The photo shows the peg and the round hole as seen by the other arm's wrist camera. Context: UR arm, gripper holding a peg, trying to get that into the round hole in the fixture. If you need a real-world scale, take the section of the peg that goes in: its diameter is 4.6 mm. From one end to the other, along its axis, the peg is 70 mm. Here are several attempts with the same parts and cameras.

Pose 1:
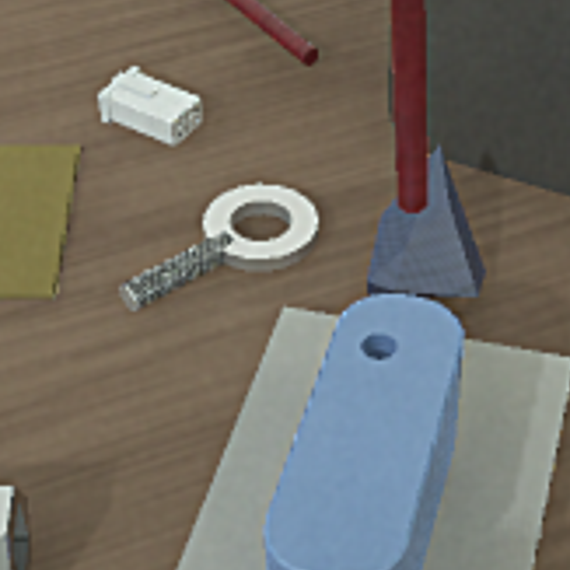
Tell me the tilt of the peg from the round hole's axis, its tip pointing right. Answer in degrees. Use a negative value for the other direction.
3.0
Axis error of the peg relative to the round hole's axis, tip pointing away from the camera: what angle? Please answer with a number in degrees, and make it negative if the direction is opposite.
2.0
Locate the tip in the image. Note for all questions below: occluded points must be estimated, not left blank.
[412, 203]
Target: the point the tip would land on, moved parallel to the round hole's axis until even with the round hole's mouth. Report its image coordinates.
[406, 337]

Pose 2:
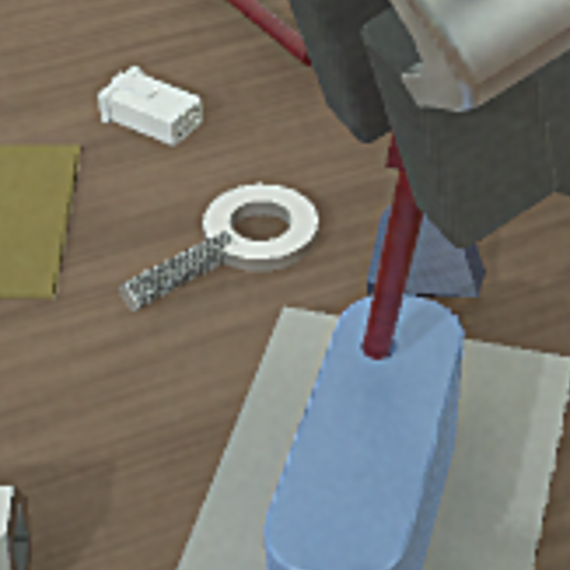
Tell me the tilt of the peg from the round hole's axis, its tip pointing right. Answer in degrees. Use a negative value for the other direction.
-6.5
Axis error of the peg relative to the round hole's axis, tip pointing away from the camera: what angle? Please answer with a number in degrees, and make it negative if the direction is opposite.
11.1
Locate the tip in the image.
[376, 347]
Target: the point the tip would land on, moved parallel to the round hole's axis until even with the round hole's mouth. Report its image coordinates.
[376, 363]

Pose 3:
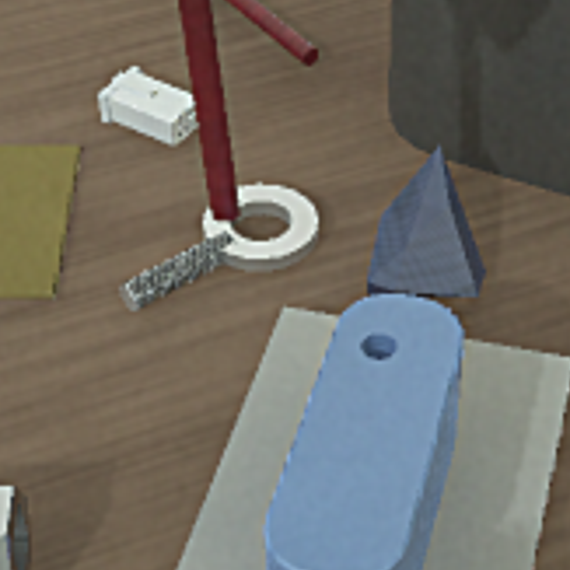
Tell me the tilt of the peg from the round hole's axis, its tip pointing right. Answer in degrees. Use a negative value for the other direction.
3.7
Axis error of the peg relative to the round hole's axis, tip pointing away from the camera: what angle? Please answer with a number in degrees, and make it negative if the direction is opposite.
-6.8
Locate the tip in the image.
[225, 214]
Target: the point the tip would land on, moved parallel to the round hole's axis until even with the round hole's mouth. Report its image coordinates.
[232, 295]

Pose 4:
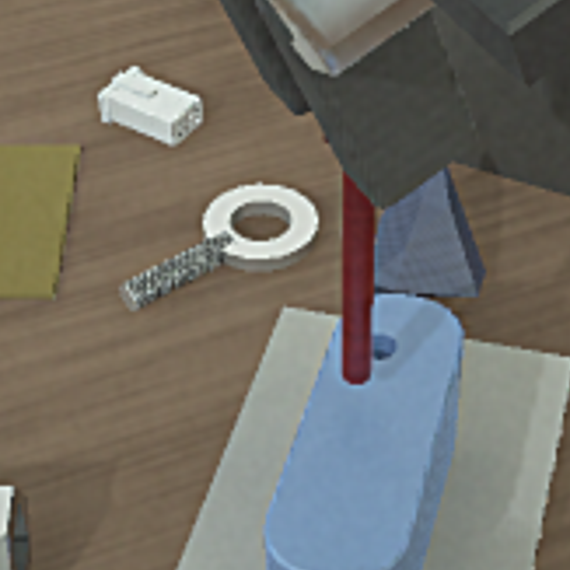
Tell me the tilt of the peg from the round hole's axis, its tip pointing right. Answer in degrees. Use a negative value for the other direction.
-0.3
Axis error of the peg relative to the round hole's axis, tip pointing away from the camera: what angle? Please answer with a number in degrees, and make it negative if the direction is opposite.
0.6
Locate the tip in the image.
[356, 373]
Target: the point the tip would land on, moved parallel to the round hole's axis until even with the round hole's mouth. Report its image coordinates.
[356, 397]

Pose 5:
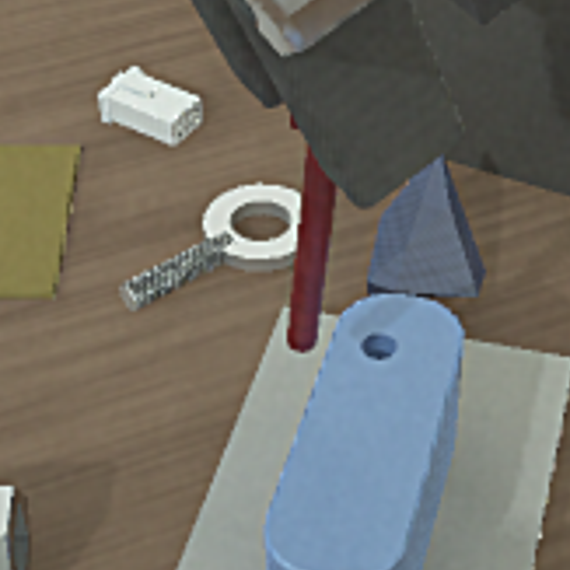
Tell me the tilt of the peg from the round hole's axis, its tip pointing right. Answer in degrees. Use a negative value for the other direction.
-5.5
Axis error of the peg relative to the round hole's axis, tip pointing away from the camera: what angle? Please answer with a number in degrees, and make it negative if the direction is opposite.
8.0
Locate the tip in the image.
[301, 340]
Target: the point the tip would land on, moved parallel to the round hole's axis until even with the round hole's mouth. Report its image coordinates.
[303, 396]

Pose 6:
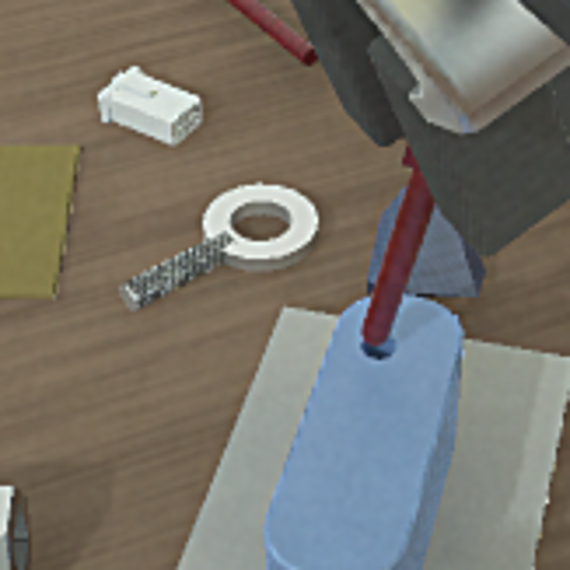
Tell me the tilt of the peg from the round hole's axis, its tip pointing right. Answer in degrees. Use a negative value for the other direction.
-9.3
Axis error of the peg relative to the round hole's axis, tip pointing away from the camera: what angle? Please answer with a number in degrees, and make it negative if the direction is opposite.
14.1
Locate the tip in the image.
[375, 333]
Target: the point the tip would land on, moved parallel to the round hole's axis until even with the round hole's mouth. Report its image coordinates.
[374, 355]

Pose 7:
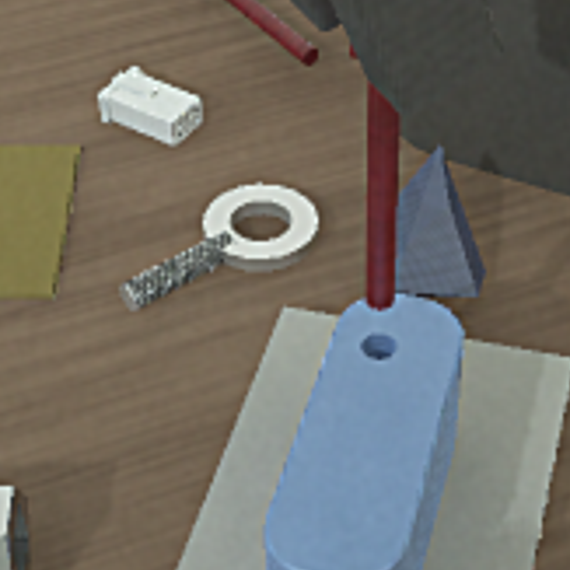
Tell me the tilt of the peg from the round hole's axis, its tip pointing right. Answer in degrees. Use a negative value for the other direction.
0.1
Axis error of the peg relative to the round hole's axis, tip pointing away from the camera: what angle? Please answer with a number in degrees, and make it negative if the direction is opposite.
0.0
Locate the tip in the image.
[379, 300]
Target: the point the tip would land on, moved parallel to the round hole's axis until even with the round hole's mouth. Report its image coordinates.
[378, 346]

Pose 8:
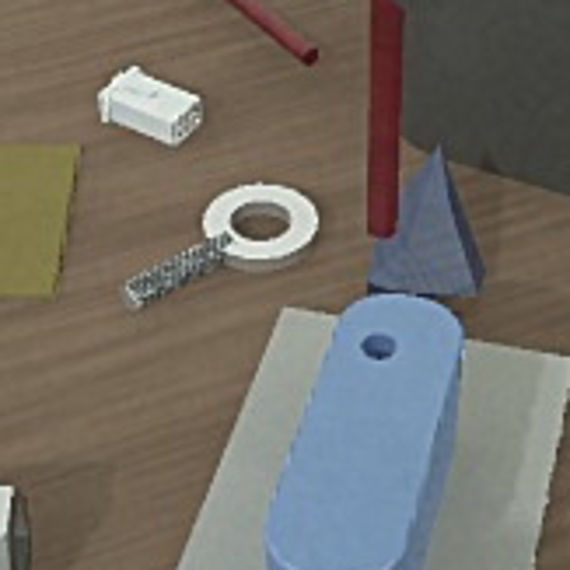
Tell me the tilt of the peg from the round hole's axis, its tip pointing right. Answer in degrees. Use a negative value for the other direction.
0.0
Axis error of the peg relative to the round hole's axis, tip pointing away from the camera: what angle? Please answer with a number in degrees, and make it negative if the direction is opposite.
0.0
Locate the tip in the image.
[381, 229]
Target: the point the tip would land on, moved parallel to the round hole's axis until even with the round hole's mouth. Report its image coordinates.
[379, 346]
